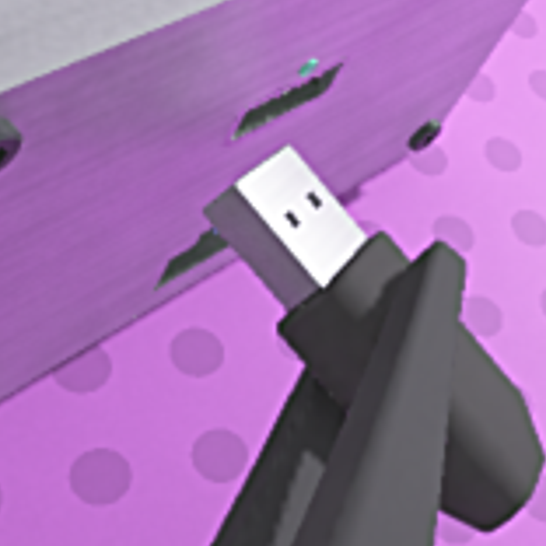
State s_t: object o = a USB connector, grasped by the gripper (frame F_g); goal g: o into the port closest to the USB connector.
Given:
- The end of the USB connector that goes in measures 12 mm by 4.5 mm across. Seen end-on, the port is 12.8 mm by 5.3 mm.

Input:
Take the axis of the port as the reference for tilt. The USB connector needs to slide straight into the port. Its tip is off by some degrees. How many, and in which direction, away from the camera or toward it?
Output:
15.1 degrees, toward the camera.
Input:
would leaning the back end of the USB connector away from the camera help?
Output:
no
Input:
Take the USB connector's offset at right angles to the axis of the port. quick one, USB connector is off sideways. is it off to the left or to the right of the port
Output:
to the left
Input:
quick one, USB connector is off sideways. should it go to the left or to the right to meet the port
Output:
to the right
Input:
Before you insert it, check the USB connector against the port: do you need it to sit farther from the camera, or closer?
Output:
Farther
